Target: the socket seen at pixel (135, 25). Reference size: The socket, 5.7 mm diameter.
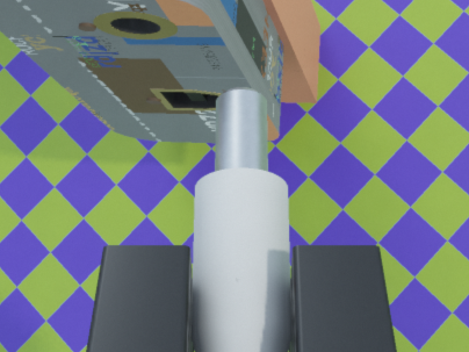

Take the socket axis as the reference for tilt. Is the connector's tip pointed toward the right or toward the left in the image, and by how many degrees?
Toward the left, 3°

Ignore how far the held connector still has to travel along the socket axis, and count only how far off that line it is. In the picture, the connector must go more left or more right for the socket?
More left

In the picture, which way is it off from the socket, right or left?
right

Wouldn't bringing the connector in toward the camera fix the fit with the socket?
No

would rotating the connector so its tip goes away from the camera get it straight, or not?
no

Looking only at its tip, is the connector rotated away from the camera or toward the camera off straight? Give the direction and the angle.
Away from the camera, 16°

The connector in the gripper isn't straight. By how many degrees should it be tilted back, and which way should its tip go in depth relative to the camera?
16°, tip toward the camera
